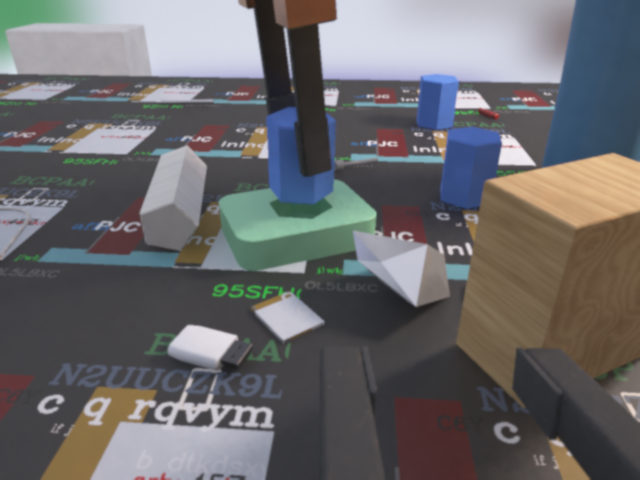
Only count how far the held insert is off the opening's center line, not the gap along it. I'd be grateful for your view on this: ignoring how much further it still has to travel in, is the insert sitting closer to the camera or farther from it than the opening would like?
farther
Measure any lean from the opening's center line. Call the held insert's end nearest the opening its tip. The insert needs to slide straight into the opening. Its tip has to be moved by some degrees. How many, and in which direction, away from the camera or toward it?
3 degrees, toward the camera.
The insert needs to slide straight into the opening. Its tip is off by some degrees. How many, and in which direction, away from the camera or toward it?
3 degrees, away from the camera.
